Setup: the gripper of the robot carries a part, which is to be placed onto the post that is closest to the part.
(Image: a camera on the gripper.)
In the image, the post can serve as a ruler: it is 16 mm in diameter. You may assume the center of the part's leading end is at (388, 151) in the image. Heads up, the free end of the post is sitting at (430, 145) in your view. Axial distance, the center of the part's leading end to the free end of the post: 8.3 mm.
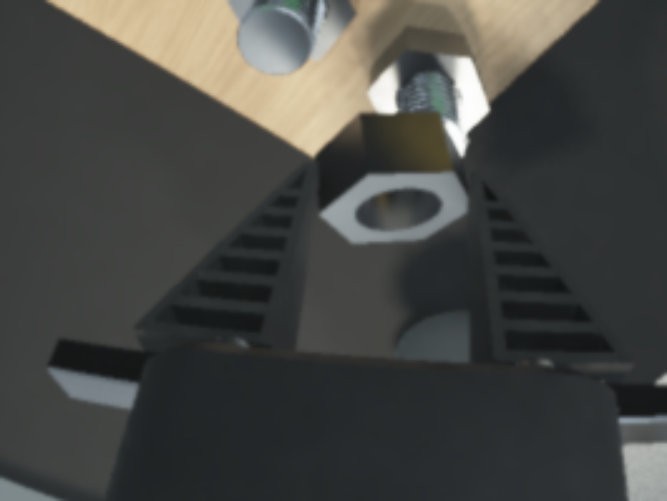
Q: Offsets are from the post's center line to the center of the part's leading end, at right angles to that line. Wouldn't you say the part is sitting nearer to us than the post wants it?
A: Yes
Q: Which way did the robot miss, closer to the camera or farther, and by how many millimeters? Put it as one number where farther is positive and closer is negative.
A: -4.6 mm
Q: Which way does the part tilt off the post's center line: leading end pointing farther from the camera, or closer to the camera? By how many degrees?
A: closer, 19°
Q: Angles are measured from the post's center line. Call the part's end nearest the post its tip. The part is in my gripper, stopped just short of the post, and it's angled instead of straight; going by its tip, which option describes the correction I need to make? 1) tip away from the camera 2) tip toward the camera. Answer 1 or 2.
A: 1
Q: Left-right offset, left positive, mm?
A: 8.5 mm
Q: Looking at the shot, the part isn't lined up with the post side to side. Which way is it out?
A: Left
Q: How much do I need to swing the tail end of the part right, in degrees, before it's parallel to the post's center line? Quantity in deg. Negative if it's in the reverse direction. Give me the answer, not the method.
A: -10
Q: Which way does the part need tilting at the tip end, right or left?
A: Right
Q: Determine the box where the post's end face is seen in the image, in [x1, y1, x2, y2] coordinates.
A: [396, 117, 463, 172]
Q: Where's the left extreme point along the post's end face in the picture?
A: (396, 145)
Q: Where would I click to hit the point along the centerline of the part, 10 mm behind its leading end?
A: (396, 194)
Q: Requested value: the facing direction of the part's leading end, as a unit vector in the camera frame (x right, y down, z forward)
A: [-0.09, -0.88, 0.46]
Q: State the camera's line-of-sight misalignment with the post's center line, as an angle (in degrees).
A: 36°
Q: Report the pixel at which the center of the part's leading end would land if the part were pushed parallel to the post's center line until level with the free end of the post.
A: (390, 127)
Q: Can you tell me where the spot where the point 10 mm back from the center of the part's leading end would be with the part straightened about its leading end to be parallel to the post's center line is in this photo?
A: (386, 183)
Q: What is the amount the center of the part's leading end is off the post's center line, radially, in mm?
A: 9.7 mm
